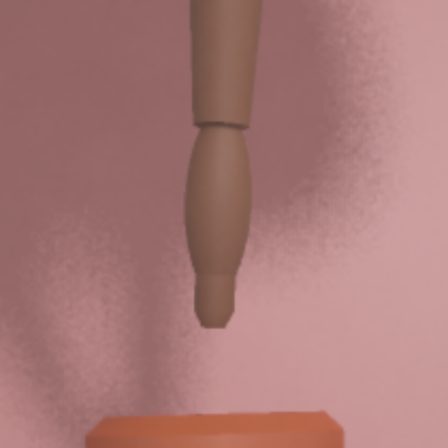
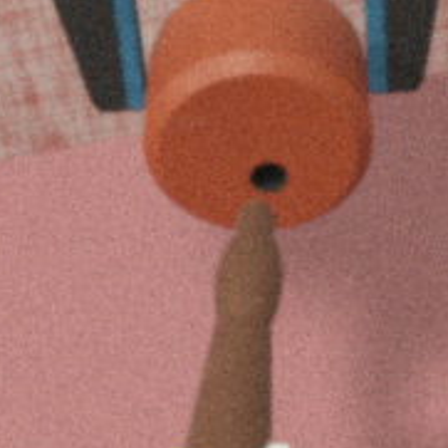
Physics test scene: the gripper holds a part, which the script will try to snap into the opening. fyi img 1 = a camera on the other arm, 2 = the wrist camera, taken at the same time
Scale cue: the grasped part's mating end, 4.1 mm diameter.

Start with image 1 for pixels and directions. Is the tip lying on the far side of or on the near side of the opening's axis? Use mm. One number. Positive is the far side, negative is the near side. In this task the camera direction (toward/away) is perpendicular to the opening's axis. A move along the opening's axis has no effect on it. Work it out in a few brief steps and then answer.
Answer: Image 1: tip at (213, 328), opening at (207, 414)
Image 2: tip at (258, 208), opening at (269, 177)
Let g be the gap along the axis, d the offset away from image 1's camera, and s the offset to the right in image 1
s ≈ 0.8 mm
In image 1 it looks 8.7 mm out along the axis: 1.0 g = 8.7
In image 2 it looks 3.2 mm out along the axis: 0.64 g + 0.76 d + 0.1 s = 3.2
Solving: g = 8.7 mm, d = -3.2 mm
=> -3.2
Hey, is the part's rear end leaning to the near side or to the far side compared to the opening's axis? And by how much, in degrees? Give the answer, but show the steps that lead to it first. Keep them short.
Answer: If it were straight, the part would be seen about 94° from end-on
It's seen about 89° from end-on
Its rear end leans 94 - 89 = 5° to the near side, so its tip points to the far side
=> Near side, 5 degrees
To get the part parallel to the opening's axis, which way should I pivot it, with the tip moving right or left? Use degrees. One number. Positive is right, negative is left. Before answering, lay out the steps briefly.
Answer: Tip at (213, 328)
30 mm back along its center line: (225, 28)
If it were straight, that would be at (206, 34)
The difference has a component of 19.0 px right
At about 9.91 px/mm, that's 19.0 / 9.91 = 1.9 mm
Its rear end leans asin(1.9 / 30) = 4° that way, so its tip points left
=> +4
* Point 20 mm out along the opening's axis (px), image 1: (202, 221)
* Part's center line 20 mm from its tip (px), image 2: (242, 331)
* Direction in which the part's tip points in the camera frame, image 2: [0.07, -0.64, 0.76]
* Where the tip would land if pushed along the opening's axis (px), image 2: (257, 157)
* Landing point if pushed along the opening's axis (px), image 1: (215, 414)
